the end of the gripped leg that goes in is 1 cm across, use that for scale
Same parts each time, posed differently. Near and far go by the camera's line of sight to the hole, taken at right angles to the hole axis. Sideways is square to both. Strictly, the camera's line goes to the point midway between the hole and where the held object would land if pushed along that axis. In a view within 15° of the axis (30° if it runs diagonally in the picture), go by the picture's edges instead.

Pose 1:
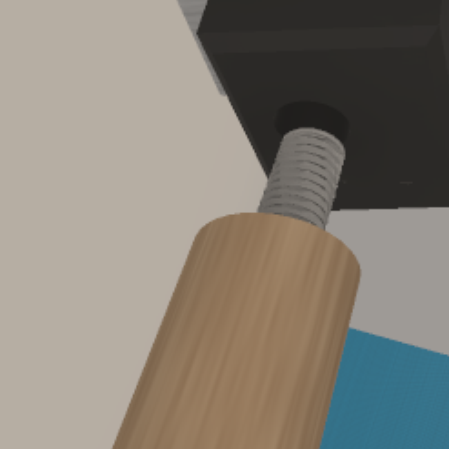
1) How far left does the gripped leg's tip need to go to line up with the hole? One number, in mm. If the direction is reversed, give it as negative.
0.9

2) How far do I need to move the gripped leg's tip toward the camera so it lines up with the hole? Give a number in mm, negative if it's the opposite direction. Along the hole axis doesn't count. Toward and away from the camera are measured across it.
2.7

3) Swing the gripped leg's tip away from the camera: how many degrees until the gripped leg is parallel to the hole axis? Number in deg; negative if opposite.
-3

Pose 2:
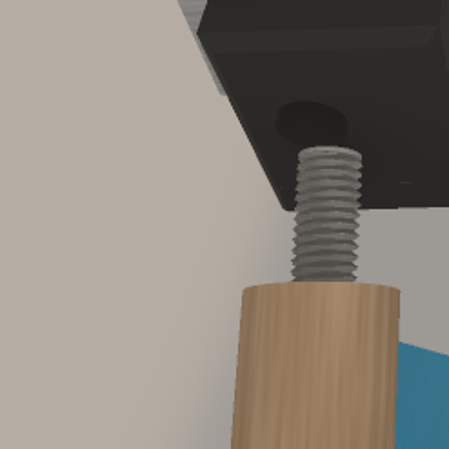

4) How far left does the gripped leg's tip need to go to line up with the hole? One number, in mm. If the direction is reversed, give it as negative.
3.5

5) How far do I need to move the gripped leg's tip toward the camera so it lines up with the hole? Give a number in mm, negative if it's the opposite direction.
4.0

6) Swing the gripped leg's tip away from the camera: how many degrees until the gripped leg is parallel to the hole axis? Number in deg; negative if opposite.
20

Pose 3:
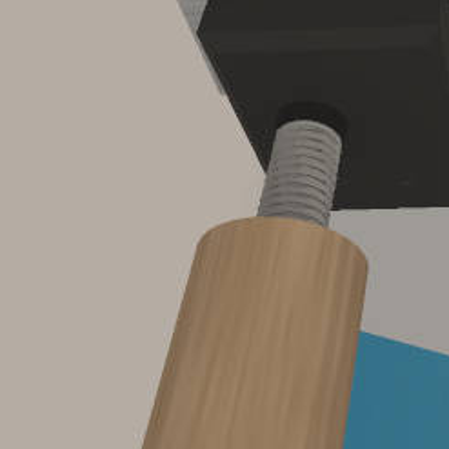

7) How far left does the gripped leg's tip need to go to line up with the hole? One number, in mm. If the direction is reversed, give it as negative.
0.0

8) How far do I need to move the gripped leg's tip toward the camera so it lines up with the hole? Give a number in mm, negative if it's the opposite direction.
0.0

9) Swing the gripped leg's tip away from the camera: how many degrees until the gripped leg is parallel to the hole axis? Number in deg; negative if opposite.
0

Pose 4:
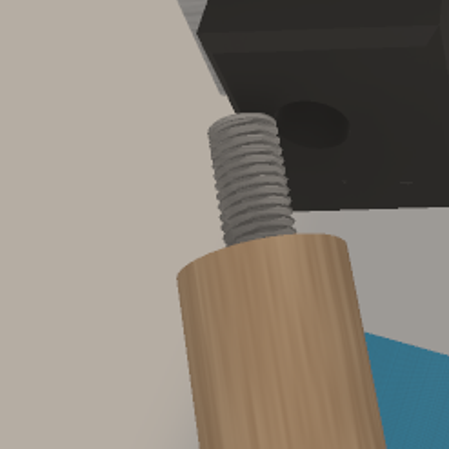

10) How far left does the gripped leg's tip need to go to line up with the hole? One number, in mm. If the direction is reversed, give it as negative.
-9.8

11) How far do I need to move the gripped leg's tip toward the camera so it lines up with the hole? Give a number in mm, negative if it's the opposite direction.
-0.1

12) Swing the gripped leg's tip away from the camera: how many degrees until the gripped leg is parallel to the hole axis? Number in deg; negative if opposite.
11

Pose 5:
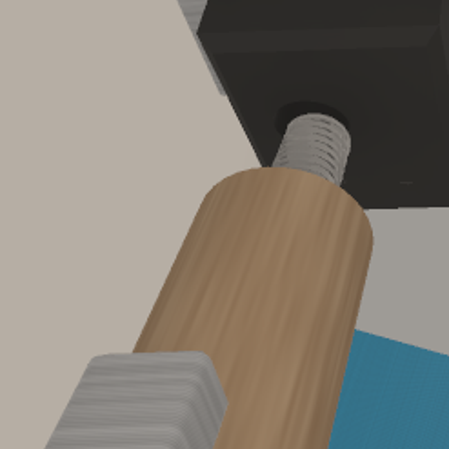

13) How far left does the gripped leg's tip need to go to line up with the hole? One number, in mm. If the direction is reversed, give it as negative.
1.3

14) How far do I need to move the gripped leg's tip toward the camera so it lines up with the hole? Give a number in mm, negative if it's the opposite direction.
-0.5

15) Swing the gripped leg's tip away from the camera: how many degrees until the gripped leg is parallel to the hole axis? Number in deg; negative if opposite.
-15

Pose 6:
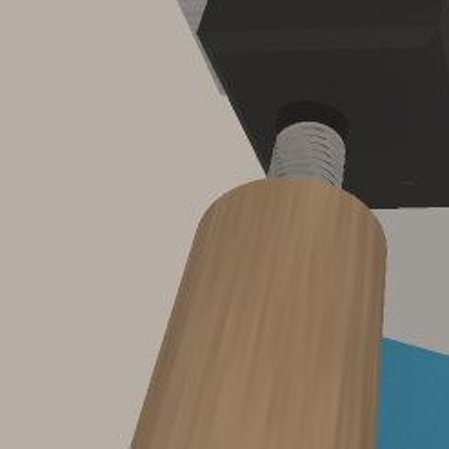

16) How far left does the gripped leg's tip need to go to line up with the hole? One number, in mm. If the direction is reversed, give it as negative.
0.4

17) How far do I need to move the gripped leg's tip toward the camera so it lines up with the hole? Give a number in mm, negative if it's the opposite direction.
-5.5

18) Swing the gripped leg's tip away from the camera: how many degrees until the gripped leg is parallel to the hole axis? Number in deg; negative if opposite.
-18

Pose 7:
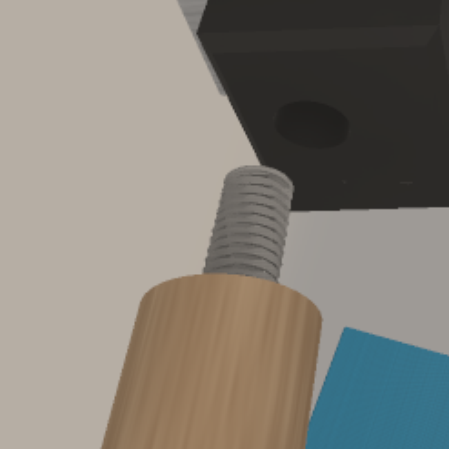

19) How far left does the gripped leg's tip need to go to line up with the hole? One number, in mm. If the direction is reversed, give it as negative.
-5.5

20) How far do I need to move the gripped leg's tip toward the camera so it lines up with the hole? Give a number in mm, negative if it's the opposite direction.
2.5

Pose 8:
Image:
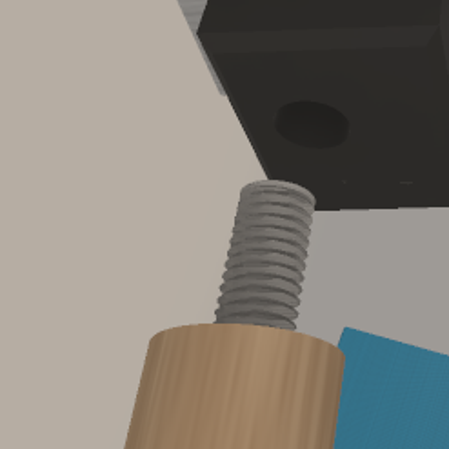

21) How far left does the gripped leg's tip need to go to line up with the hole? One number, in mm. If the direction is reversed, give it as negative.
-2.5

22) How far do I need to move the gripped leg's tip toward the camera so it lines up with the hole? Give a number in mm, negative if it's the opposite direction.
-6.7

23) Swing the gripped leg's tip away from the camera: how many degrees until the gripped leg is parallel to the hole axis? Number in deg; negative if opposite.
8
